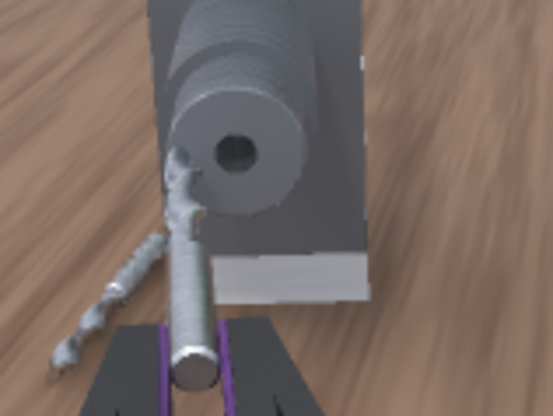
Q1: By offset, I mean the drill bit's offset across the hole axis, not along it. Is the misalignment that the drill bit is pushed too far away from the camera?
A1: Yes

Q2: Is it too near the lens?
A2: No

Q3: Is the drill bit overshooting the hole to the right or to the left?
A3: left

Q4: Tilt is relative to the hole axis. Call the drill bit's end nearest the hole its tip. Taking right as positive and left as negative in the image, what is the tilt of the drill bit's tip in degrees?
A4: -4.8°
